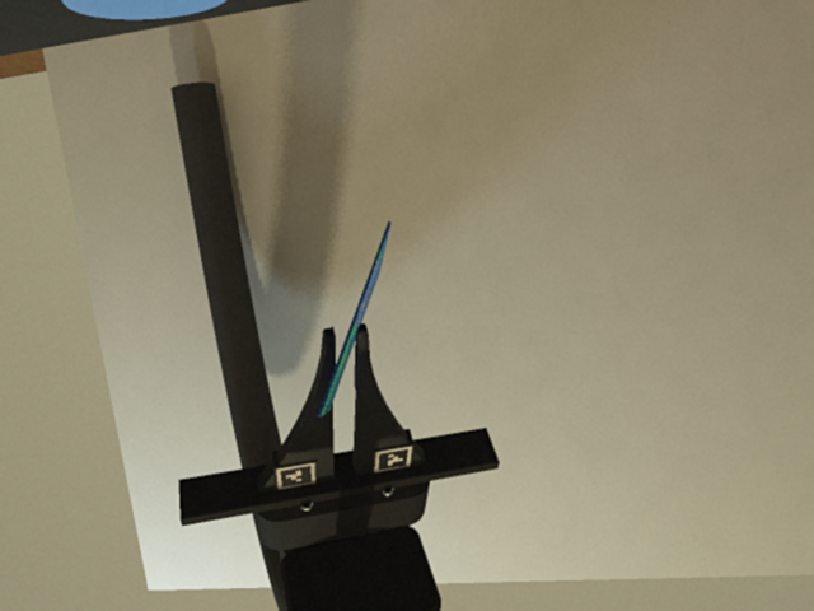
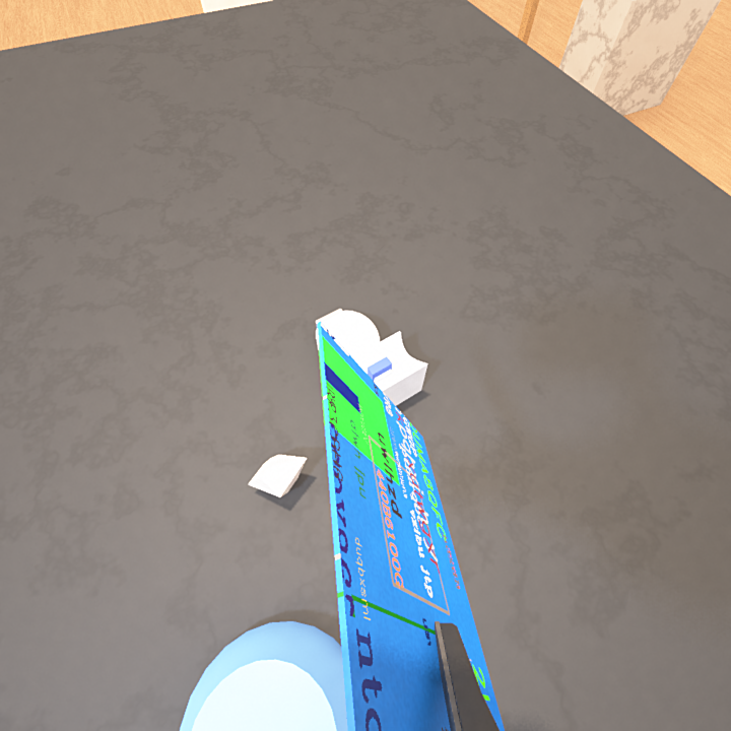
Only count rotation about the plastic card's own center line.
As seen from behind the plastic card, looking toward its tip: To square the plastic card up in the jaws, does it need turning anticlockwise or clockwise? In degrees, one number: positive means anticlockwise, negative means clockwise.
-28.1

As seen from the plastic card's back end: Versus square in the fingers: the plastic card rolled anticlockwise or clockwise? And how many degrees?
28.1 degrees anticlockwise
